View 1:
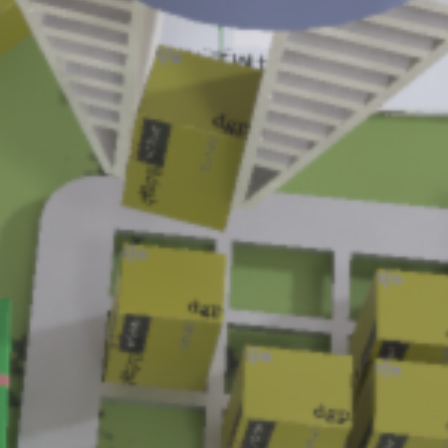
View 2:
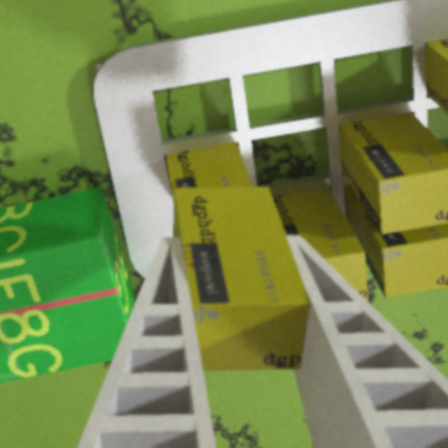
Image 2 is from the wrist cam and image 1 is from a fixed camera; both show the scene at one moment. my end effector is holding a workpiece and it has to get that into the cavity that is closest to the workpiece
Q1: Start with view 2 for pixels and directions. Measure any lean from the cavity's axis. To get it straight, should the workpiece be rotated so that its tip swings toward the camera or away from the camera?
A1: Away from the camera
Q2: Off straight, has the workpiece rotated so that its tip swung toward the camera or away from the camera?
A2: Toward the camera
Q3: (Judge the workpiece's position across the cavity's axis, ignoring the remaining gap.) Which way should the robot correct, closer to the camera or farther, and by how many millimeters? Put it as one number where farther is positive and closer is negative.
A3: -5.3 mm
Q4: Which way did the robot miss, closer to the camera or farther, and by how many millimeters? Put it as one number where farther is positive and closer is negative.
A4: +5.3 mm
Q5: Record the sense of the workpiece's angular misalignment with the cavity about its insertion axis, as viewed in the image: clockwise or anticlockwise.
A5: clockwise
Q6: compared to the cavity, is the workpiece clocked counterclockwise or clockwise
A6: clockwise
